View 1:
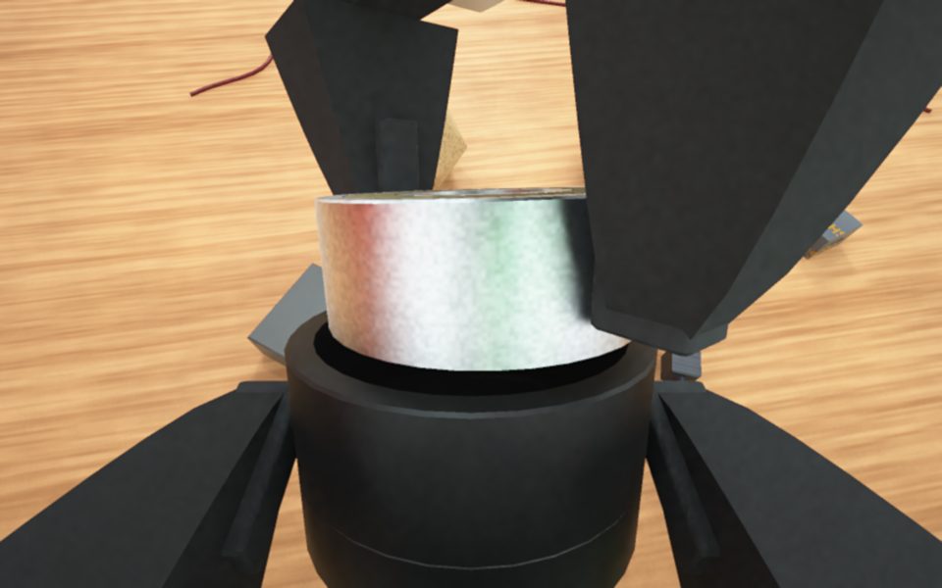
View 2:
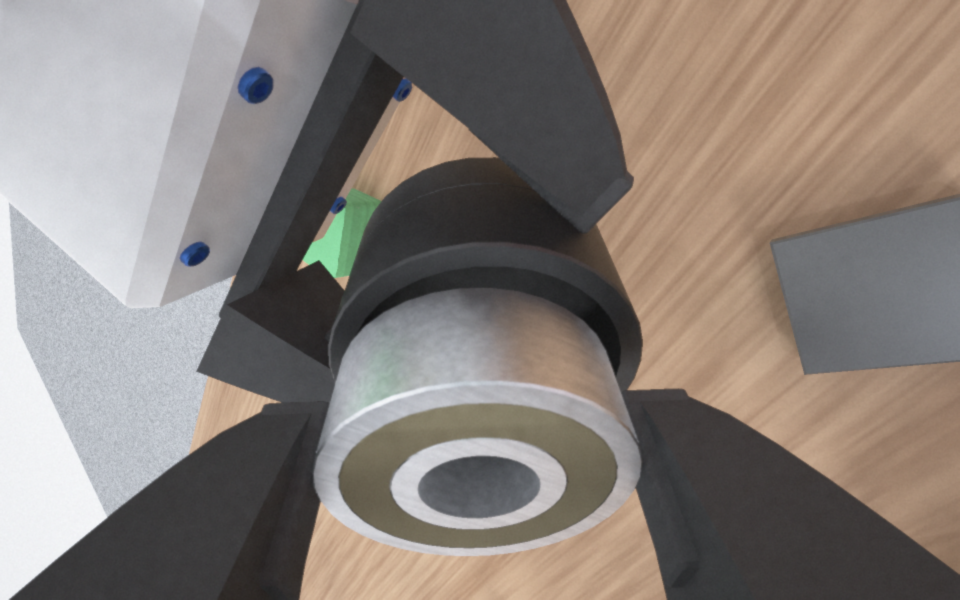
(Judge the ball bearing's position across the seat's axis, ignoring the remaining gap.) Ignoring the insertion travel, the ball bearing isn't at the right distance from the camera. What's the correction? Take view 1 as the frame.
Move it farther from the camera.
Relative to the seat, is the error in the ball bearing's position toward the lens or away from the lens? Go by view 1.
Toward the lens
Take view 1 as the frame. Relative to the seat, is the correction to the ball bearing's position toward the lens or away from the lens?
Away from the lens
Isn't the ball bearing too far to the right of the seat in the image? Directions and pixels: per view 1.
Yes
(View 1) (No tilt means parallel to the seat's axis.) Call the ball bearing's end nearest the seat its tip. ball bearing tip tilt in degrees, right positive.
1.6
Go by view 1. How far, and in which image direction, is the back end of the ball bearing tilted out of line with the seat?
1.6° to the left
